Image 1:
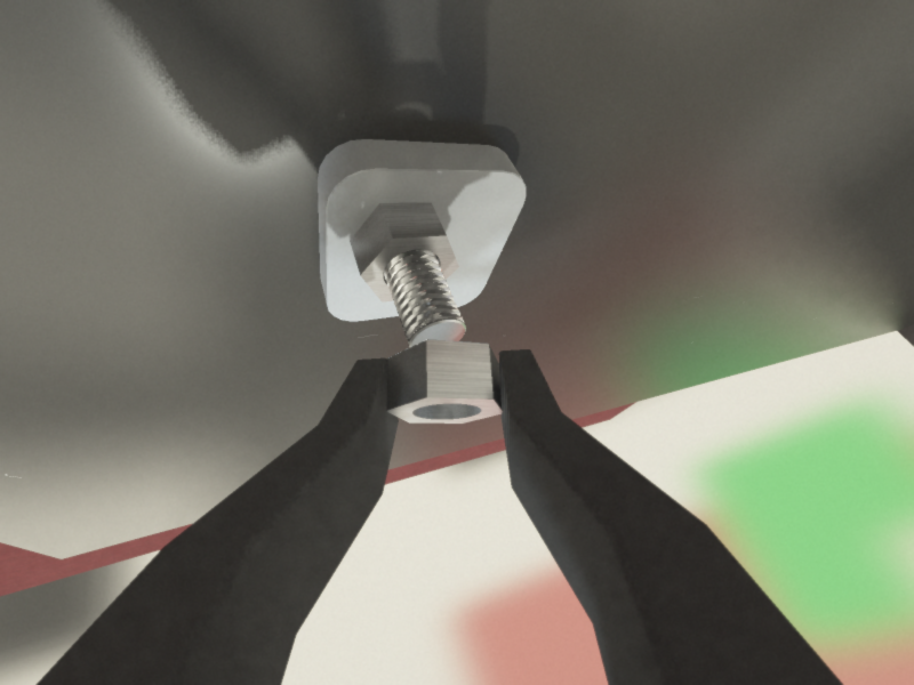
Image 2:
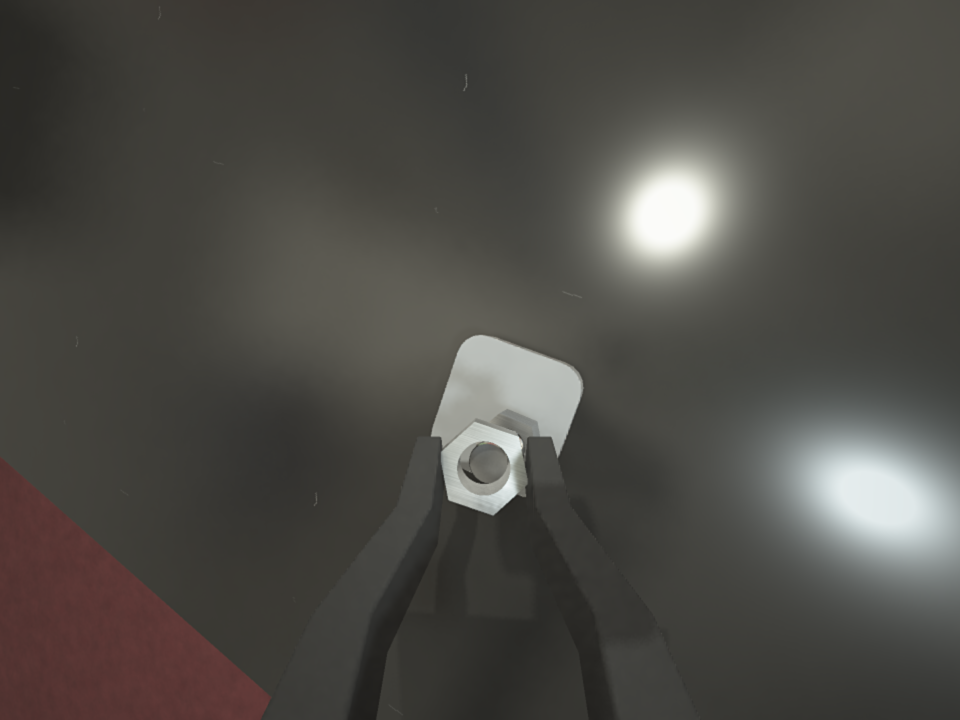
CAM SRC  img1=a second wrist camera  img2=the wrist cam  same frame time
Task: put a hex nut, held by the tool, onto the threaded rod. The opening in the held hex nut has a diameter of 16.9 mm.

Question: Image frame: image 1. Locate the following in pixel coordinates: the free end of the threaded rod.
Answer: (438, 338)
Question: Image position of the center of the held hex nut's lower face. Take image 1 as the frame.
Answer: (445, 360)
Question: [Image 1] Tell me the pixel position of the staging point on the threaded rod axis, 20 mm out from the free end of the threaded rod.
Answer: (465, 408)
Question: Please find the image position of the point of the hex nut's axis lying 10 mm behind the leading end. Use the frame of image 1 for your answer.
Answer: (446, 397)
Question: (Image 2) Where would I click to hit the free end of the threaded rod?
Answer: (488, 463)
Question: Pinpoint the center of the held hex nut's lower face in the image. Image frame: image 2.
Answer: (484, 459)
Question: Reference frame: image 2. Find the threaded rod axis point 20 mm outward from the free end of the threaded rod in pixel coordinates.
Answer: (468, 481)
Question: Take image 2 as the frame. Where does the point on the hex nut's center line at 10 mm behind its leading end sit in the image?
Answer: (483, 465)
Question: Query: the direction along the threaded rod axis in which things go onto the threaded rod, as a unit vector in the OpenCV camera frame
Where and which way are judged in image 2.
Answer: [0.30, -0.01, 0.95]
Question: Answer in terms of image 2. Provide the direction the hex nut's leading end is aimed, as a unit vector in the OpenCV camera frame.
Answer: [0.00, 0.07, 1.00]
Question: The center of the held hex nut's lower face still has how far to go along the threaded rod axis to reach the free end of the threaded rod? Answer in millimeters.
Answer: 5 mm
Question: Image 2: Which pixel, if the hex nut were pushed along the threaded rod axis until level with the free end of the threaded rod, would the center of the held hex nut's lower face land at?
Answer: (488, 455)
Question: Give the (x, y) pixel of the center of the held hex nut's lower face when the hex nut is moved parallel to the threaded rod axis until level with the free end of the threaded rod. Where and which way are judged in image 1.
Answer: (439, 344)
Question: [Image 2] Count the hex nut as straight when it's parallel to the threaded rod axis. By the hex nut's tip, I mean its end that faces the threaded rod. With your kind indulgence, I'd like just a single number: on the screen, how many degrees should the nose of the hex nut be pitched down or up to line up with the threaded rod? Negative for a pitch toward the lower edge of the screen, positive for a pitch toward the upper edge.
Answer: +4.6°
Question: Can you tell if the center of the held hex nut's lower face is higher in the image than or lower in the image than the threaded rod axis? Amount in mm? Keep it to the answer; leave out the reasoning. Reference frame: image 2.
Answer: higher, 3 mm
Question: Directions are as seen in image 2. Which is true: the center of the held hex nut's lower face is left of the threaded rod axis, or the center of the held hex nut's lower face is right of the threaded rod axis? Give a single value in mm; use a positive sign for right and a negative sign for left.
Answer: 0
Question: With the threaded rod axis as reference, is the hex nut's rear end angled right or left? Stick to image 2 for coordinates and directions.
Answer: right
